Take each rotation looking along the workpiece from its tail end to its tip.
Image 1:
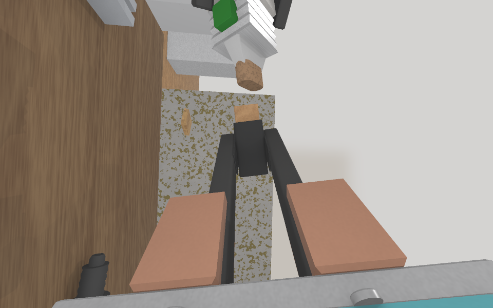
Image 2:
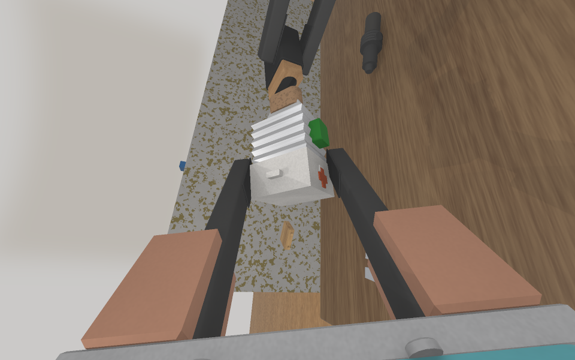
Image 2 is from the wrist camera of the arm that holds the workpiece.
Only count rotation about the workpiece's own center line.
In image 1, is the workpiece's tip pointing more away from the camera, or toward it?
Toward
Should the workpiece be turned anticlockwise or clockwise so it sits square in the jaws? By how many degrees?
Clockwise, 28°
